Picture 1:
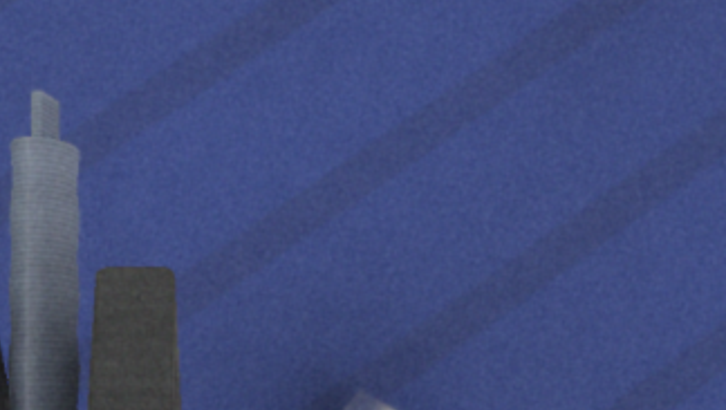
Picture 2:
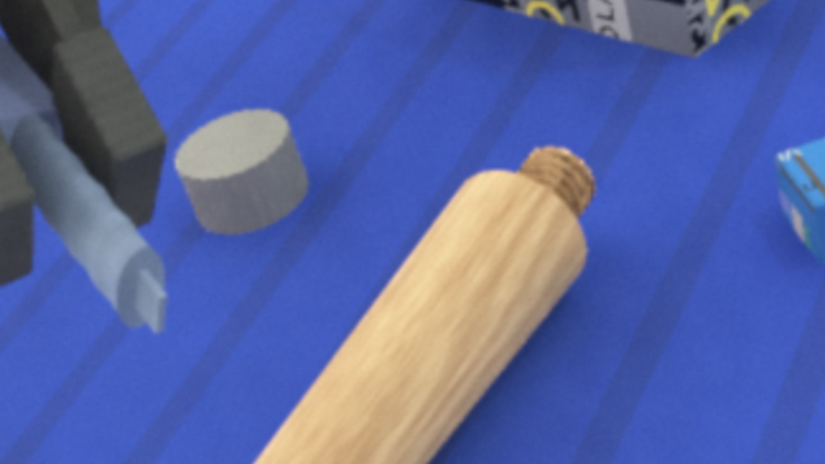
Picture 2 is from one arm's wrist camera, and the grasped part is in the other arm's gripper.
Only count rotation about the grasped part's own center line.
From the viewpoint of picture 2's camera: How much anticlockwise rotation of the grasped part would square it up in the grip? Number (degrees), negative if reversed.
14
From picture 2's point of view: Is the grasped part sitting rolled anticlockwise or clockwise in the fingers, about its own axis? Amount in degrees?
clockwise, 14 degrees
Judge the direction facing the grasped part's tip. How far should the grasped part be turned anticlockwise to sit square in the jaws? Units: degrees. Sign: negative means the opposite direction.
14
